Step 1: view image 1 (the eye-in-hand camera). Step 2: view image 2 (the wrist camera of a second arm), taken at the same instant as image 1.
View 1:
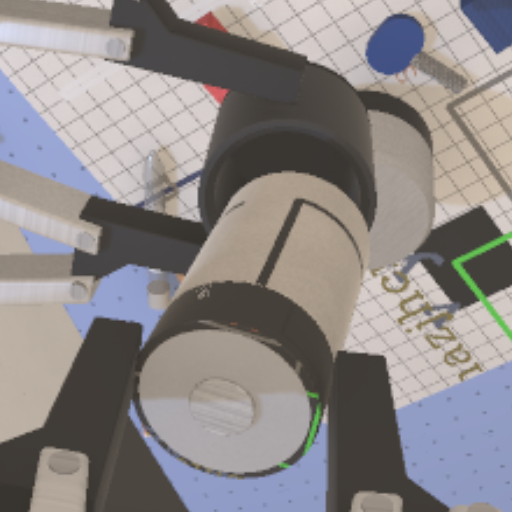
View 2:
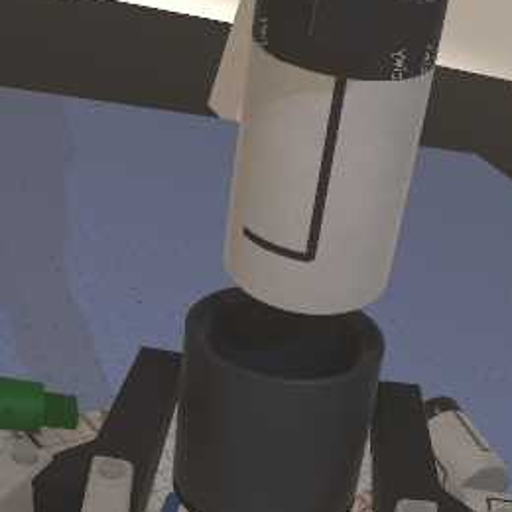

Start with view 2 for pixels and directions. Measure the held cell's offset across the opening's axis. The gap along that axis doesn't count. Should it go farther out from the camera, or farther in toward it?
Farther in toward the camera, 2.8 mm.
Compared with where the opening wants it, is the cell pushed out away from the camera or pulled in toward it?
Pushed out
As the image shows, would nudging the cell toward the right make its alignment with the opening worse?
Yes
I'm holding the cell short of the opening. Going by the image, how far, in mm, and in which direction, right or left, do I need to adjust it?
2.1 mm, left
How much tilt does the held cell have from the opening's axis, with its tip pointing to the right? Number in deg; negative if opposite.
-1
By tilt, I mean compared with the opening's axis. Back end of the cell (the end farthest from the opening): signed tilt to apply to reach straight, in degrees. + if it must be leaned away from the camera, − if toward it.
9°
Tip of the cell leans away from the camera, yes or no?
Yes
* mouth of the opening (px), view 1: (286, 202)
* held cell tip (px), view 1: (294, 241)
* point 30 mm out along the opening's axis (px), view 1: (280, 268)
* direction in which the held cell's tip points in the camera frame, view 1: [0.23, -0.26, 0.94]
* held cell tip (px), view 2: (305, 265)
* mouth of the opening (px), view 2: (285, 328)
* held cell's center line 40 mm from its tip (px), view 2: (337, 81)
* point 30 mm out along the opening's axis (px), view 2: (305, 190)
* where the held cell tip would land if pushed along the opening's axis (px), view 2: (296, 323)
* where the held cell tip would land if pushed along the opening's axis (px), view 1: (296, 213)
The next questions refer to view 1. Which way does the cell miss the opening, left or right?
right
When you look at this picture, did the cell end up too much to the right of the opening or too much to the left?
right
